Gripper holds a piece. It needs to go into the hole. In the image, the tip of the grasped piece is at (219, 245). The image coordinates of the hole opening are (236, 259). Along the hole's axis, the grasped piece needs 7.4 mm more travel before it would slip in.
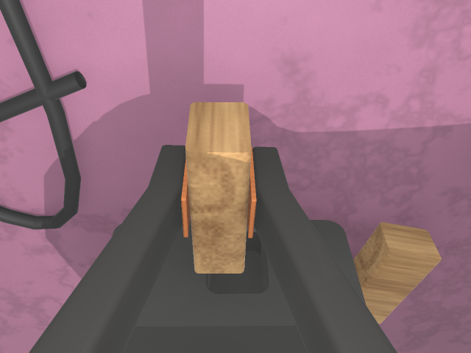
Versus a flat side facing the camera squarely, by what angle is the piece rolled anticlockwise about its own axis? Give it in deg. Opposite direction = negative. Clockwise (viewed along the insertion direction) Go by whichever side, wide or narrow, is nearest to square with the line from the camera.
-1.0
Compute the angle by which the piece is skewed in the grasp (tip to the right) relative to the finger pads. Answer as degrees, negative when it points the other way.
1.1
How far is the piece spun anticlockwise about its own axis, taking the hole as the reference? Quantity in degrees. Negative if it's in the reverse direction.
0.0
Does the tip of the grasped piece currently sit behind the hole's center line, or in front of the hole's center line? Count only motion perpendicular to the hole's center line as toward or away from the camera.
behind
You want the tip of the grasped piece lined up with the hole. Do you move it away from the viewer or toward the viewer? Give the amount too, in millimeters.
1.3 mm toward
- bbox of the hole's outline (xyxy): [207, 230, 267, 291]
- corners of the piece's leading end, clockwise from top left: (197, 220), (242, 220), (244, 273), (194, 273)
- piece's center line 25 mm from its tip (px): (219, 203)
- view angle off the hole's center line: 36.7°
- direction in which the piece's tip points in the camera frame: [-0.02, 0.76, 0.65]
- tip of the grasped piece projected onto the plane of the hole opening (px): (219, 256)
